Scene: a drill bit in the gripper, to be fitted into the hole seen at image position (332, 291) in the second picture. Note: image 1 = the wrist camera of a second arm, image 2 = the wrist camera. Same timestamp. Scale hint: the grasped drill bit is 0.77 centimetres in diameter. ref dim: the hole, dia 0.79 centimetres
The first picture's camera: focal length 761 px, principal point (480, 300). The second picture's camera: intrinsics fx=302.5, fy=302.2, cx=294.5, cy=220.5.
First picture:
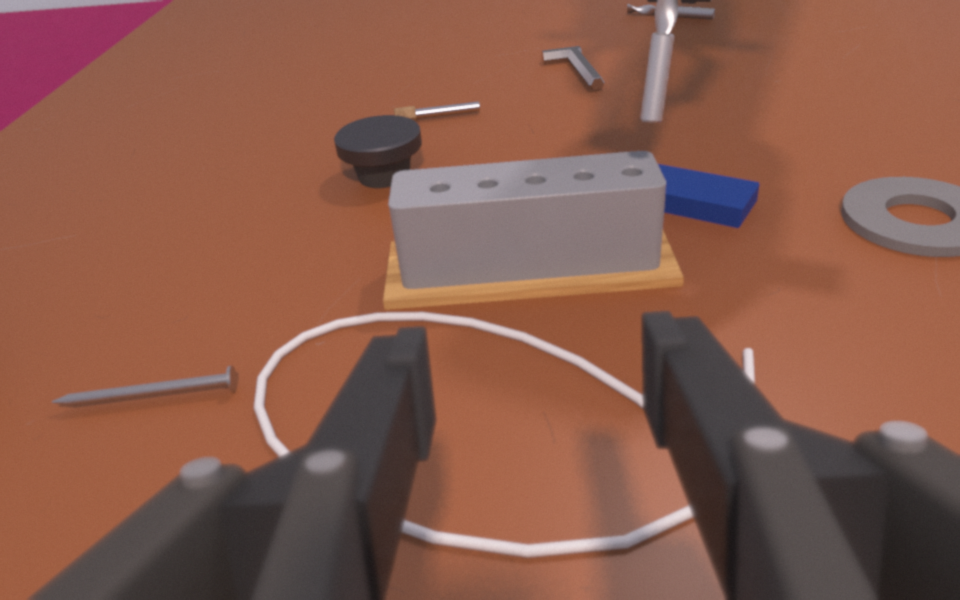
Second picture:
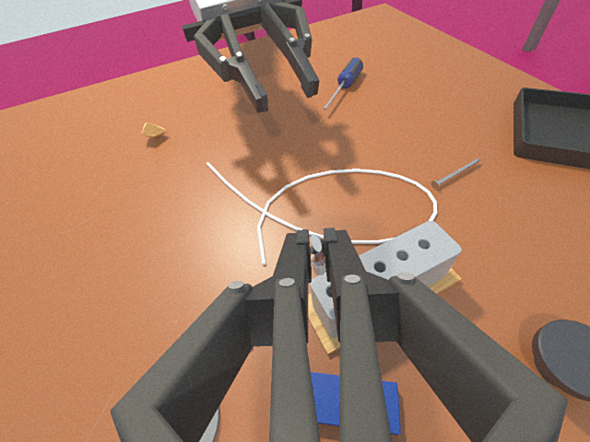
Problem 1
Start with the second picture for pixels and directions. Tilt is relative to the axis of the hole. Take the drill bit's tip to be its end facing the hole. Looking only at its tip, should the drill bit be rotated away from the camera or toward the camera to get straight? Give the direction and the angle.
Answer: Toward the camera, 20°
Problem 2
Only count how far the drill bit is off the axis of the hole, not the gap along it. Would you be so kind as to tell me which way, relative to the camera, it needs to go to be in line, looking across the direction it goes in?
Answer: Toward the camera
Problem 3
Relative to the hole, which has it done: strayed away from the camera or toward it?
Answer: away
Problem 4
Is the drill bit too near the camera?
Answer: No
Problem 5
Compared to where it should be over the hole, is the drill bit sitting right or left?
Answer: left
